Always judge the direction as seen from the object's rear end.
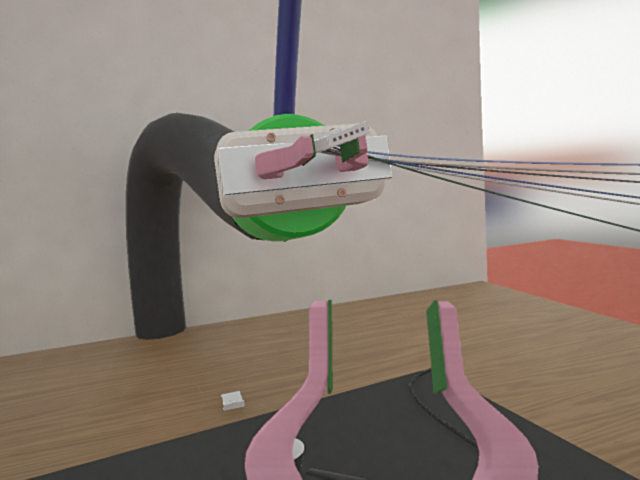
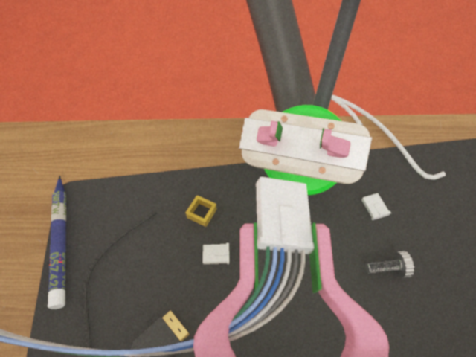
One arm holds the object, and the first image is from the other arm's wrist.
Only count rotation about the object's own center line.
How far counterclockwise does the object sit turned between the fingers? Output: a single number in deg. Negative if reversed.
-15
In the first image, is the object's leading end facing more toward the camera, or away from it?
toward
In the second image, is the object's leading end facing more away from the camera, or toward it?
away
